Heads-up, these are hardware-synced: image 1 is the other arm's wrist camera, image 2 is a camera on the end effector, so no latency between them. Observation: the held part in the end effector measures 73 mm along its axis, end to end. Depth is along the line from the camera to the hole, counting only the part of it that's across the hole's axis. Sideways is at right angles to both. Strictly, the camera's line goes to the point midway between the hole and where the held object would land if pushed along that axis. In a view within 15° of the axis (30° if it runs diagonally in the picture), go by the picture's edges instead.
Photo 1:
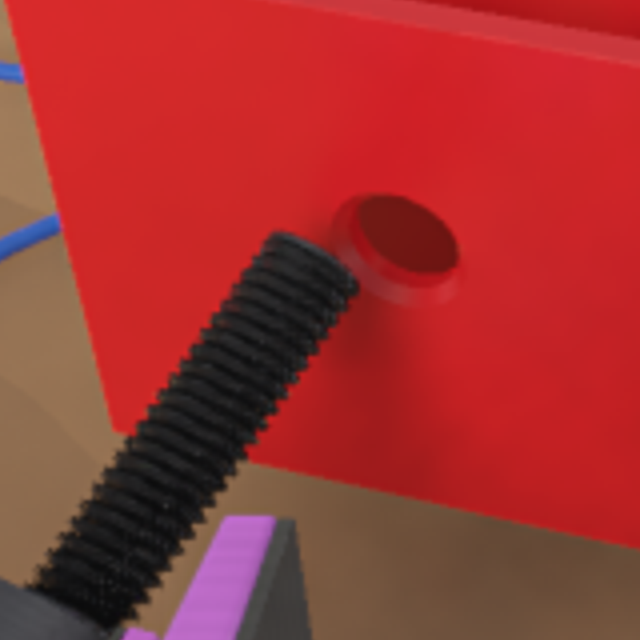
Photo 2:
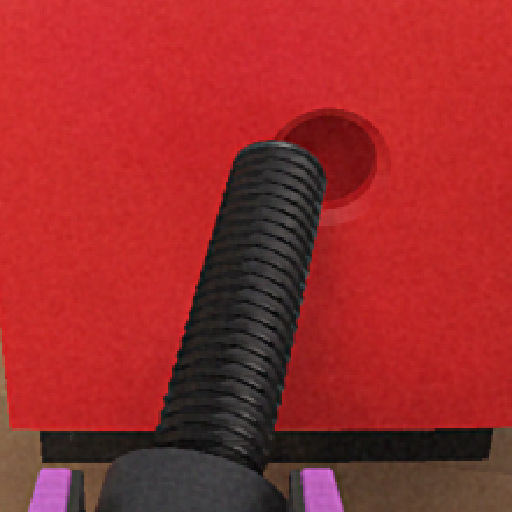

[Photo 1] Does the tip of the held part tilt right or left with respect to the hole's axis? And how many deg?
0°
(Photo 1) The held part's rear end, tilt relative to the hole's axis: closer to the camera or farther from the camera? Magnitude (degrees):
26° farther
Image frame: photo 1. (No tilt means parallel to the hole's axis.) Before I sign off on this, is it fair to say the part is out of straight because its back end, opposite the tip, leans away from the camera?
Yes
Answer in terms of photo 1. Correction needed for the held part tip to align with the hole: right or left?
right
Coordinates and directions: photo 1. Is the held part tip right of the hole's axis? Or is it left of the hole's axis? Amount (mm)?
9.0 mm left
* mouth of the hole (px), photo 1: [398, 250]
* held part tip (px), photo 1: [316, 260]
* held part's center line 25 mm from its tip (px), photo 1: [217, 404]
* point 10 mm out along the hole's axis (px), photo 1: [370, 293]
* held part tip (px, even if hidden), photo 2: [279, 173]
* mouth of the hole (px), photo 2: [327, 168]
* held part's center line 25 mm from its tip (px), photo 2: [249, 293]
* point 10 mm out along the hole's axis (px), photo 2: [334, 192]
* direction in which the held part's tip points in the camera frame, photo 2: [0.22, -0.77, 0.59]
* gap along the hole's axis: 8.5 mm
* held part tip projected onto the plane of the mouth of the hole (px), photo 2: [275, 152]
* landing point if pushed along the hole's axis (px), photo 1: [340, 225]
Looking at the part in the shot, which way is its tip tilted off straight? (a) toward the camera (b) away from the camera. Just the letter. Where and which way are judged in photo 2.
a
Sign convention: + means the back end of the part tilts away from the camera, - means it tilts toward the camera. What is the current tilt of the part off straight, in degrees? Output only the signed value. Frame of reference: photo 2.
+19
